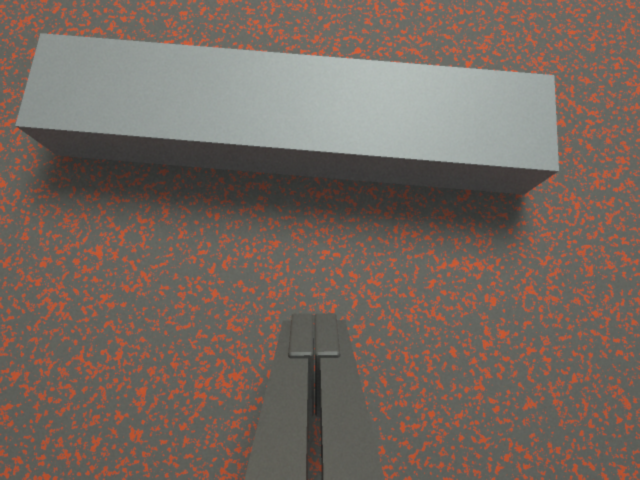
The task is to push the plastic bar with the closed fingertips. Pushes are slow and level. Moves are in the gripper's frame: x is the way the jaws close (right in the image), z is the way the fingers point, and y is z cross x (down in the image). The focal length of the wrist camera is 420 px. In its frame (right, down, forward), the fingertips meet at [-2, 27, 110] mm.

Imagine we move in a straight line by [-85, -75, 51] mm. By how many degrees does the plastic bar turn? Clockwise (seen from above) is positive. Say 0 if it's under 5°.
20
